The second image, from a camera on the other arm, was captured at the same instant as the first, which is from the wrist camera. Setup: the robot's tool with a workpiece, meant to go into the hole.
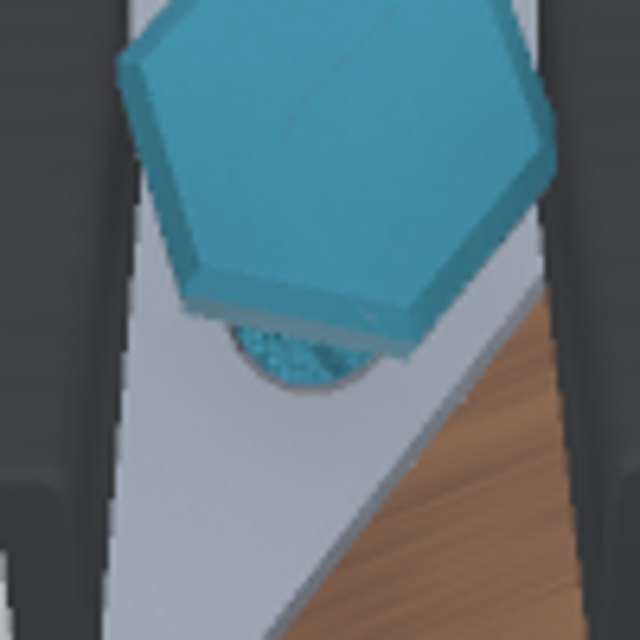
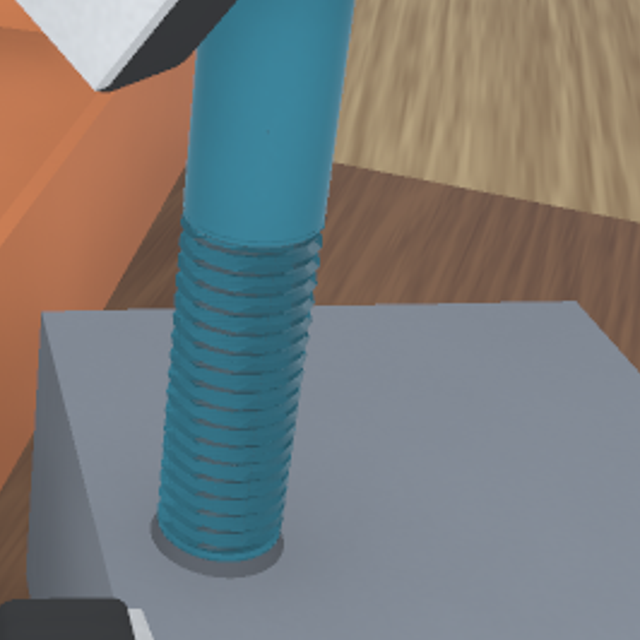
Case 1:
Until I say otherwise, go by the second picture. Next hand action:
It's lined up and straight, so push it straight in.
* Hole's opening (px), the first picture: (312, 300)
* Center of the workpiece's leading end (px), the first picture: (312, 297)
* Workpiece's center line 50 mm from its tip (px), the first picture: (331, 164)
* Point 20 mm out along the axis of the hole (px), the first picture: (312, 253)
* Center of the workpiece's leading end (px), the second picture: (218, 525)
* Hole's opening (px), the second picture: (216, 534)
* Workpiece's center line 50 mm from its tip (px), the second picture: (274, 21)
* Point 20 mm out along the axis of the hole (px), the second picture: (241, 357)
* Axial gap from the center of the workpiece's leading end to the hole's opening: 1.2 mm
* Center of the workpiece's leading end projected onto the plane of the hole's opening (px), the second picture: (216, 534)
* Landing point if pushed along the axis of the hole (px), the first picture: (312, 300)
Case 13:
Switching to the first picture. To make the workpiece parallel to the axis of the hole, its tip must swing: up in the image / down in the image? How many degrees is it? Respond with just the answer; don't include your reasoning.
Down, 1°
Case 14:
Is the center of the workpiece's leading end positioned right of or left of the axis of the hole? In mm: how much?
0.0 mm
